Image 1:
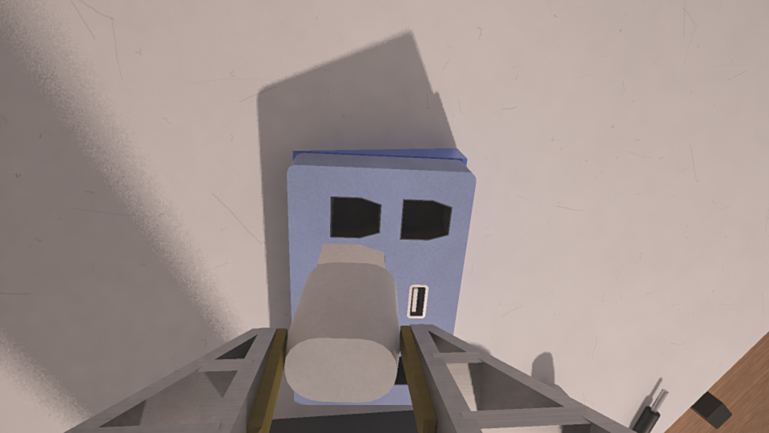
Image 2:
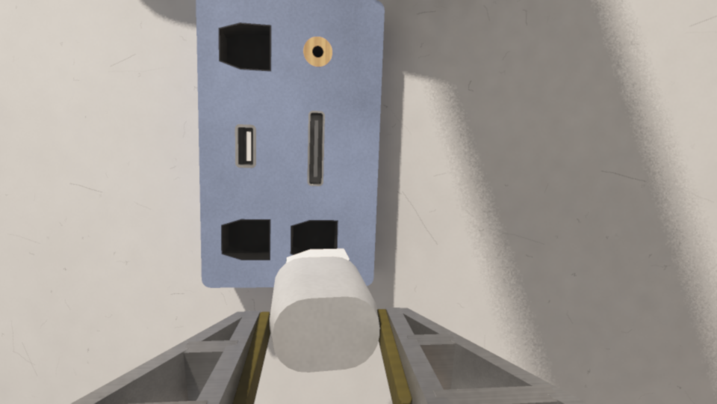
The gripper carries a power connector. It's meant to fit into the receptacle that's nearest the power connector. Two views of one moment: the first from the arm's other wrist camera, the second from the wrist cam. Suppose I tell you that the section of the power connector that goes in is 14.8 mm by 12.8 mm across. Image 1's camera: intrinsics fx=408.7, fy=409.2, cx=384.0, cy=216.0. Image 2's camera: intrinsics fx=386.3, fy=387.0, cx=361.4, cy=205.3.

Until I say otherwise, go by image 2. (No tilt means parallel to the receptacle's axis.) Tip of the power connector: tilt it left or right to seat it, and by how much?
Right by 3°
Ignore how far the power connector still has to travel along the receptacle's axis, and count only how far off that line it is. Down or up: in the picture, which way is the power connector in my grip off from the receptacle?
down
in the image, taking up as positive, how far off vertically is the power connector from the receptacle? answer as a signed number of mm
-1 mm
